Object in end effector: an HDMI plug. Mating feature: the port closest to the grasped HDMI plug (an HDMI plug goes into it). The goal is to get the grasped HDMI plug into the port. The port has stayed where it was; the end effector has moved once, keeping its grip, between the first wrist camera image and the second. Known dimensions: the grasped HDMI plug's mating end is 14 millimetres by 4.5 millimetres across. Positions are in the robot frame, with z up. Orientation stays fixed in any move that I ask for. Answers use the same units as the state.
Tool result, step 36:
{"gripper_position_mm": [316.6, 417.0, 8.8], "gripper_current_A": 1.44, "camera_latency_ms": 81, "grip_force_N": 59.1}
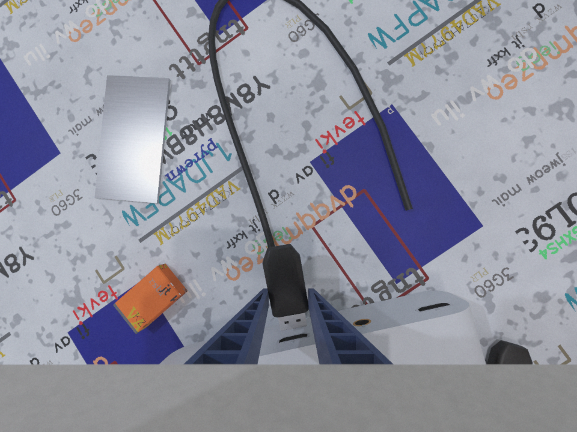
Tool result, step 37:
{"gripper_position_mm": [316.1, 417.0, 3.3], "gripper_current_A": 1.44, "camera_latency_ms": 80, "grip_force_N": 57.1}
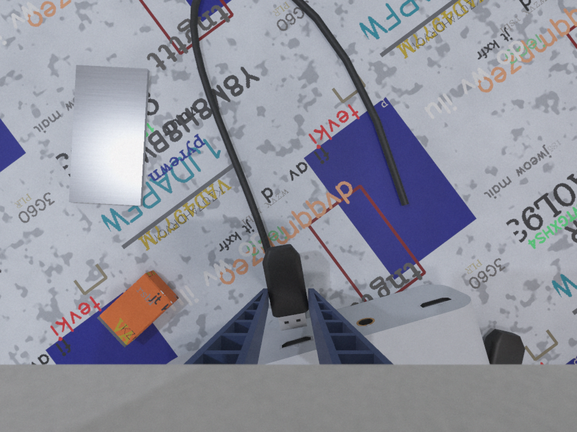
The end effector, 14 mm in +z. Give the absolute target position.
[316.1, 417.0, 17.3]
